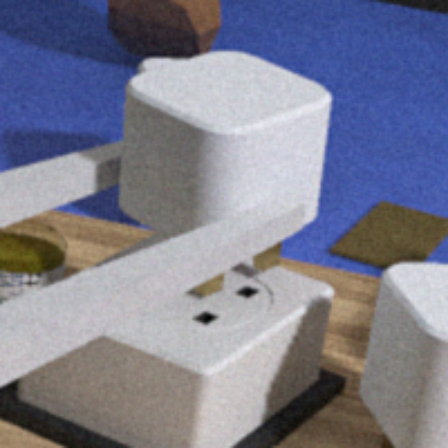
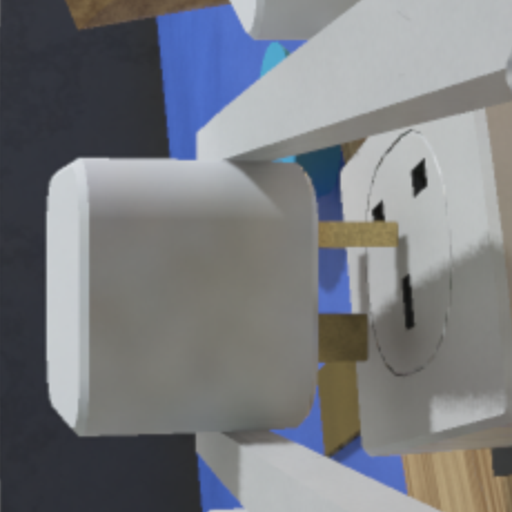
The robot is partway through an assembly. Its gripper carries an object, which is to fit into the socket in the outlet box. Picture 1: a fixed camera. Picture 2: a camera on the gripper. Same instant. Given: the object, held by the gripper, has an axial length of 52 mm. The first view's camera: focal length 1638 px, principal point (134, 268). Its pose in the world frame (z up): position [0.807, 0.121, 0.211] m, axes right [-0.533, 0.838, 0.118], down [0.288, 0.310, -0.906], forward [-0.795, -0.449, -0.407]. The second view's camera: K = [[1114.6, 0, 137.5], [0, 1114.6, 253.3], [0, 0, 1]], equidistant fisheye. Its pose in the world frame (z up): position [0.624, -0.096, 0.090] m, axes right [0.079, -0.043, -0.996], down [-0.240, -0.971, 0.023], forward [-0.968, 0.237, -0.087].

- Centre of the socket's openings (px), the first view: (195, 293)
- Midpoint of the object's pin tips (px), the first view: (212, 265)
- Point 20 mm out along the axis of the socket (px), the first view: (205, 222)
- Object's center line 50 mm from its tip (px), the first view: (228, 92)
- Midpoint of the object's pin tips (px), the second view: (365, 292)
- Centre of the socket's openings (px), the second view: (403, 256)
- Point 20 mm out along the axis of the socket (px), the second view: (281, 259)
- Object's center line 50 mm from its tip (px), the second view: (70, 294)
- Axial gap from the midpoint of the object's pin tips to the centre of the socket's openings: 3 mm
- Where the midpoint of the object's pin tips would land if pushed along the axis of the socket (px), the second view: (381, 291)
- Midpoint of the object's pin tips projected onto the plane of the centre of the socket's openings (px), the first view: (210, 274)

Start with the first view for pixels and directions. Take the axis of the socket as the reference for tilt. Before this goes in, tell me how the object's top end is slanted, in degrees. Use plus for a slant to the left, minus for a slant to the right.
+3°

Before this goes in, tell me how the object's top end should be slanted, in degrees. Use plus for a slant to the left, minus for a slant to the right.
-3°

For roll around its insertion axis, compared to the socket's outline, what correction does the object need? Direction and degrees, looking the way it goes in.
Counterclockwise 14°

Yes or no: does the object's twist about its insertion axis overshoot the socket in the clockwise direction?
Yes

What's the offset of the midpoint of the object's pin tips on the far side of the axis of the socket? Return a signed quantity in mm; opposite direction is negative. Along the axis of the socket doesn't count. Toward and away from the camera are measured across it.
13

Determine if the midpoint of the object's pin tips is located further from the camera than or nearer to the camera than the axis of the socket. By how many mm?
Further, 13 mm

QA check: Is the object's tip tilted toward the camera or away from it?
The tip is tilted 5° away from the camera.

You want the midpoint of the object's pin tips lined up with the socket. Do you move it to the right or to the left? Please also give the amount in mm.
Left, 3 mm

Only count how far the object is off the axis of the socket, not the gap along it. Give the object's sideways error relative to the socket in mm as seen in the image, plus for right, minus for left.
+3 mm
